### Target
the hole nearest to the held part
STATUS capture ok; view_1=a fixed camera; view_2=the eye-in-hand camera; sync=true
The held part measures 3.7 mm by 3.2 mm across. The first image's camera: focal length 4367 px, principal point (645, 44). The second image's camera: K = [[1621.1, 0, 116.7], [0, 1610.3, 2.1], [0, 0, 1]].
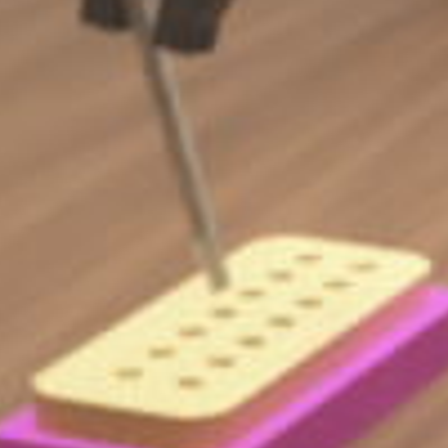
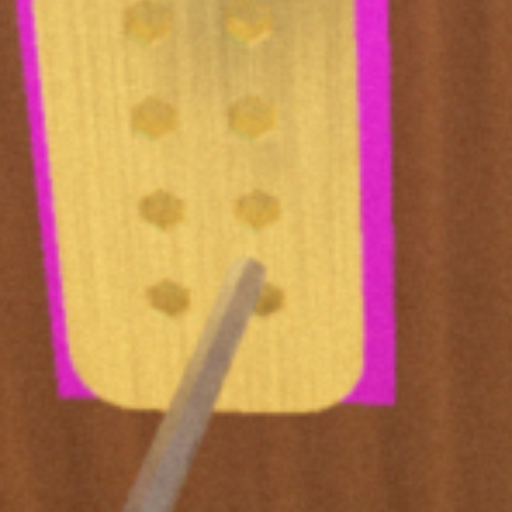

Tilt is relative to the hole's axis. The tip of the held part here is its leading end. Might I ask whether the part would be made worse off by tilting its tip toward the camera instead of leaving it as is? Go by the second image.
Yes

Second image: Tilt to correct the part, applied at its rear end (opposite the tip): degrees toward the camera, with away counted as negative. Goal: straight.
12°

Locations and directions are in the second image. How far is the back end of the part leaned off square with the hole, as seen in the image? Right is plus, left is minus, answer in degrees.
-11°

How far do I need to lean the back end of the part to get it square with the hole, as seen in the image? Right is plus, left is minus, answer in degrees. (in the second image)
11°
